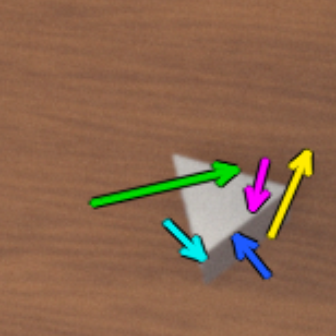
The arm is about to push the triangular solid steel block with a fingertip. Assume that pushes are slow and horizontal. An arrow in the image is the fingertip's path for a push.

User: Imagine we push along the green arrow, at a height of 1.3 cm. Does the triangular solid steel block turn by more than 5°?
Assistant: Yes.

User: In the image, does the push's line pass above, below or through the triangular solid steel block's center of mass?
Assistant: Above it

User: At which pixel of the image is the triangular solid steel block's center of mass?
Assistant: [222, 214]

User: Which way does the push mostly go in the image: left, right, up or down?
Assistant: right

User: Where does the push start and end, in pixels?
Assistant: From [93, 203] to [234, 170]
